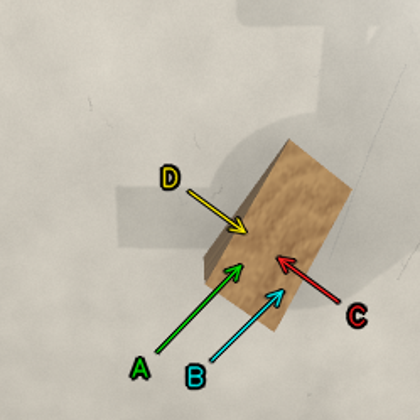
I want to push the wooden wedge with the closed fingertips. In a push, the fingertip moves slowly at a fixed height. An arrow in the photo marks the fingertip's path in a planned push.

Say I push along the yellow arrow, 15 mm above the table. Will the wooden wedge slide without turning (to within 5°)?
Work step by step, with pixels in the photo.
The push goes from (189, 191) to (244, 232).
In the photo, it goes mostly right.
The center of mass is at (266, 247).
The push's line passes through the center of mass.
Pushing right, through the center of mass, slides it with almost no turn.
Answer: Yes
